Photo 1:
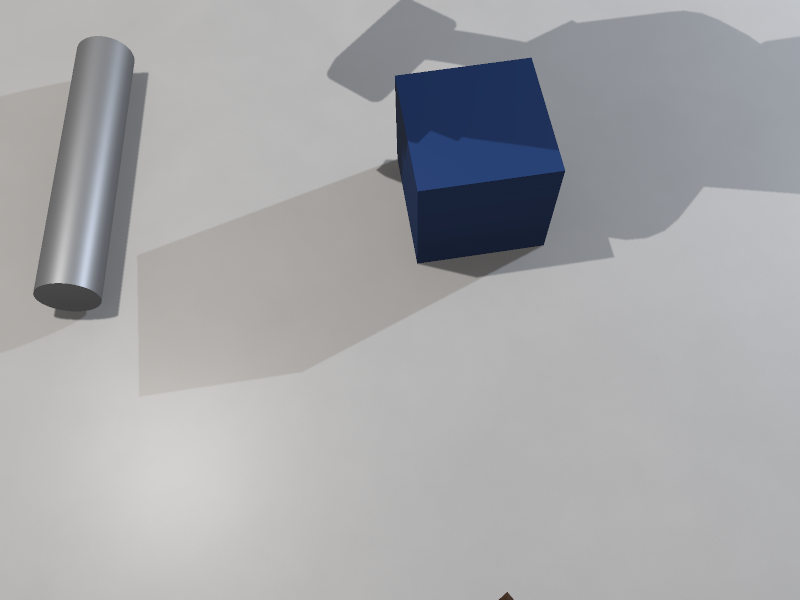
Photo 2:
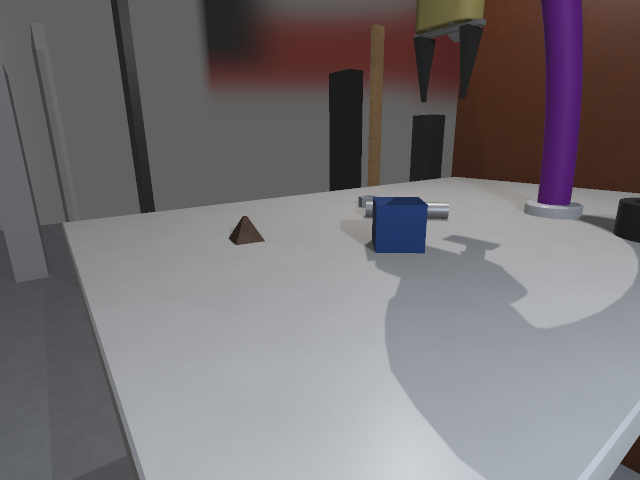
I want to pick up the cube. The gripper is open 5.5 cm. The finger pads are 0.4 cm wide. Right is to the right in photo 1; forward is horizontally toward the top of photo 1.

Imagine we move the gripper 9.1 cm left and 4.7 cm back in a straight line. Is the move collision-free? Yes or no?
Yes
